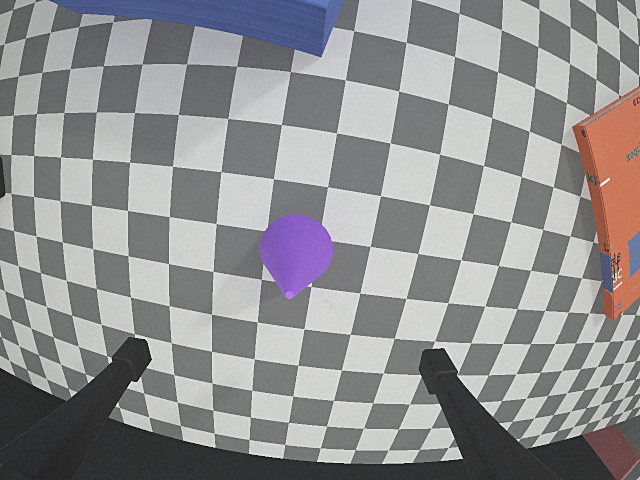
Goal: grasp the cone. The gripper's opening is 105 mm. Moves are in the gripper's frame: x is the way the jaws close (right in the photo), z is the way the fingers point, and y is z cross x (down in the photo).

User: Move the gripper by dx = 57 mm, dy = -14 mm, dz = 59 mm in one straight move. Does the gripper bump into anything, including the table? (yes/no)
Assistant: yes

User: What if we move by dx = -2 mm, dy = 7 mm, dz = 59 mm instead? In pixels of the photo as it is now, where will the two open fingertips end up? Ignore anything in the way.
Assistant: (193, 301) and (383, 307)

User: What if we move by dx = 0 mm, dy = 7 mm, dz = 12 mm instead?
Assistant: (164, 348) and (408, 357)

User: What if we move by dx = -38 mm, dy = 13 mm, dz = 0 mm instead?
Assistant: (87, 362) and (319, 389)

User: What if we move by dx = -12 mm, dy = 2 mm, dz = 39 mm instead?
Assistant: (162, 308) and (372, 317)
